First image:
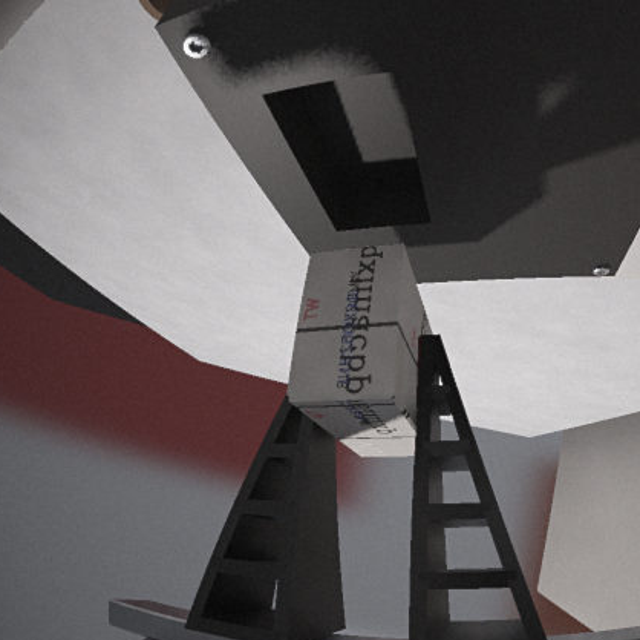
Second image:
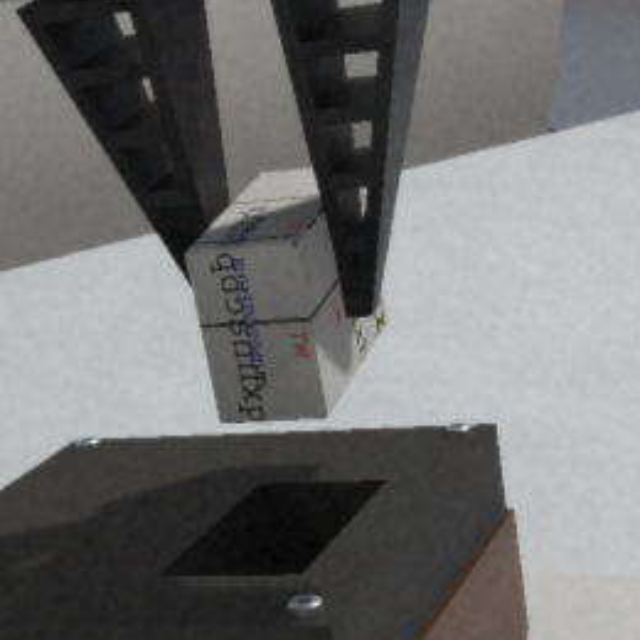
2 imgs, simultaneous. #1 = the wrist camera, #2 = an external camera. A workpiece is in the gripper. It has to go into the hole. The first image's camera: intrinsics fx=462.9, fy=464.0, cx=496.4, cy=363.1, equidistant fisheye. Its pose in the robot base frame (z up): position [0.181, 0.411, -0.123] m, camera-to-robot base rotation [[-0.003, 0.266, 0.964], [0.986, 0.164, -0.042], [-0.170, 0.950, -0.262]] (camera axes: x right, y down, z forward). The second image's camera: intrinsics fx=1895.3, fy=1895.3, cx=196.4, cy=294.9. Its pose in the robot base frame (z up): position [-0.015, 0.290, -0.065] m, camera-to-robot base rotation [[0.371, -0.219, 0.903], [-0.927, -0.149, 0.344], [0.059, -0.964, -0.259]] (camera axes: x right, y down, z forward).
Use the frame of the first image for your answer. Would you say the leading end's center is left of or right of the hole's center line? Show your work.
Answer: Leading end at (381, 302), hole at (359, 167)
Gap along the axis ≈ 18.5 mm
Pushed straight in, it lands at (385, 229)
Its miss has a component of 32.5 px right
Scale that way ≈ 4.66 px/mm
Offset = 32.5 / 4.66 = 7.0 mm
Final answer: Right
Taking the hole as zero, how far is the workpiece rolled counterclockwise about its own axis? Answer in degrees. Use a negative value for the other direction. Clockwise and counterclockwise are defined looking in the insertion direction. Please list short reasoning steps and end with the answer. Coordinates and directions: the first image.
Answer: Across its leading end, its midline runs from (345, 305) to (420, 299)
Matched to the hole, that would run from (345, 304) to (420, 300)
So it's rolled about 2° counterclockwise
Final answer: 2
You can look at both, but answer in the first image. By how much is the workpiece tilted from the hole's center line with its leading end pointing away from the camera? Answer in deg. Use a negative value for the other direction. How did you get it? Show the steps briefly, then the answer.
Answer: Leading end at (381, 302)
20 mm back along its center line: (375, 388)
If it were straight, that would be at (379, 392)
The difference has a component of 3.0 px closer to the camera
At about 1.07 px/mm, that's 3.0 / 1.07 = 2.8 mm
Its tail end leans asin(2.8 / 20) = 8° that way, so its leading end points farther from the camera
Final answer: 8
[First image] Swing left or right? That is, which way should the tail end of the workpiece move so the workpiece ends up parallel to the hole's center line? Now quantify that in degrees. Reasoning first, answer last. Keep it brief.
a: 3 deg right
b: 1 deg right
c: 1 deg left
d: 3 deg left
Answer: Leading end at (381, 302)
20 mm back along its center line: (375, 388)
If it were straight, that would be at (379, 392)
The difference has a component of 4.7 px left
At about 4.89 px/mm, that's 4.7 / 4.89 = 1.0 mm
Its tail end leans asin(1.0 / 20) = 3° that way, so its leading end points right
Final answer: a
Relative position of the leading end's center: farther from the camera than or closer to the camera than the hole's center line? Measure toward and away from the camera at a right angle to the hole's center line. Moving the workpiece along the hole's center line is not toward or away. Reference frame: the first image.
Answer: Farther
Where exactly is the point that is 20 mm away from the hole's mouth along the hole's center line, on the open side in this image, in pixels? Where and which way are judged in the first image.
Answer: (348, 257)
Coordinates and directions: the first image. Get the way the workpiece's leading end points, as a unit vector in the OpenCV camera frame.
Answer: [-0.04, -0.91, 0.41]
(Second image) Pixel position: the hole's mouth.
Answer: (278, 525)
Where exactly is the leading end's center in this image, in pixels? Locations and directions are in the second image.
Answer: (308, 372)
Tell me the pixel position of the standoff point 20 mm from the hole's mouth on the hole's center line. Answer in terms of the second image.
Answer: (260, 402)
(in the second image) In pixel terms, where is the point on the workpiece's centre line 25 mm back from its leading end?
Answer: (281, 230)
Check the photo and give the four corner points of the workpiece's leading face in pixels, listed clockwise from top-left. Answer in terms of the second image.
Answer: (291, 331), (384, 325), (326, 418), (224, 423)
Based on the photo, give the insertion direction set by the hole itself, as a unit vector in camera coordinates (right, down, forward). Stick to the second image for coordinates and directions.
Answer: [0.14, 0.97, 0.18]
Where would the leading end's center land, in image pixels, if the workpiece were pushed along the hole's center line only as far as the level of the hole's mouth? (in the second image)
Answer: (322, 479)
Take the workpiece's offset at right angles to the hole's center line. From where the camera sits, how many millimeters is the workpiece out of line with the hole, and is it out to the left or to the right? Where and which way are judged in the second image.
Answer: 8.1 mm, to the right
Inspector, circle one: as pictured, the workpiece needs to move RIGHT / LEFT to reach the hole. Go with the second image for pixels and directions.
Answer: Left
